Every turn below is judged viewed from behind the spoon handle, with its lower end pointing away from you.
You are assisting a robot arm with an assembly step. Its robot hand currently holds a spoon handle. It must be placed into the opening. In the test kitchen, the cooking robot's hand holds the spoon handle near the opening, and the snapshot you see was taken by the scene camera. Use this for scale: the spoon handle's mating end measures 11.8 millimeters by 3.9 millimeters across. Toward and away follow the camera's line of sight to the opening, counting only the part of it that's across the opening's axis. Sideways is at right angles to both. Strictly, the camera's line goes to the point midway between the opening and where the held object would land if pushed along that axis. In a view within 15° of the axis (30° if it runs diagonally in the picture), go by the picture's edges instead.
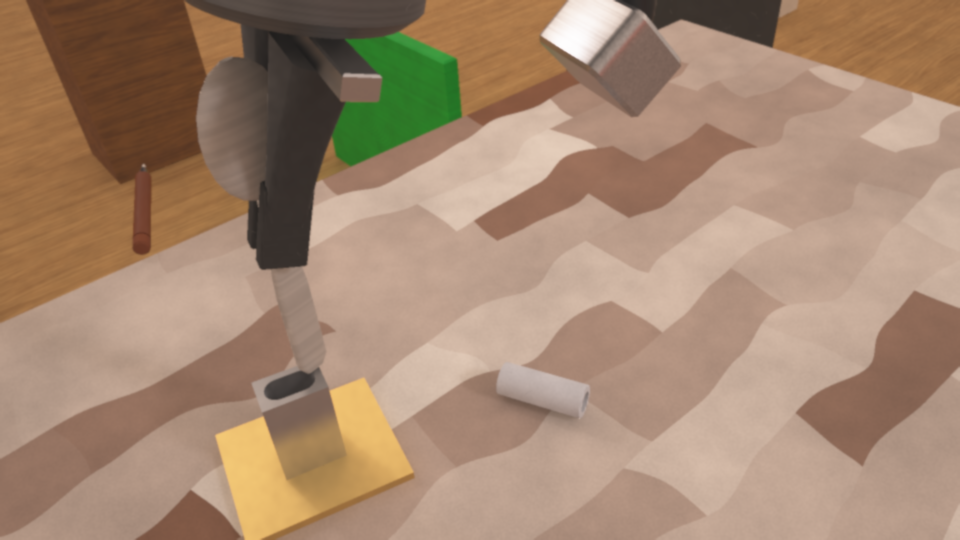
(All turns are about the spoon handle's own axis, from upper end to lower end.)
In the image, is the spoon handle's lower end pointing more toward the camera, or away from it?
Away
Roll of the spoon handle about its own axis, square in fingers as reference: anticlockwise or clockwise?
Anticlockwise
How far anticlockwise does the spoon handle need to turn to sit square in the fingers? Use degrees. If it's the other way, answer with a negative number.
-22.5
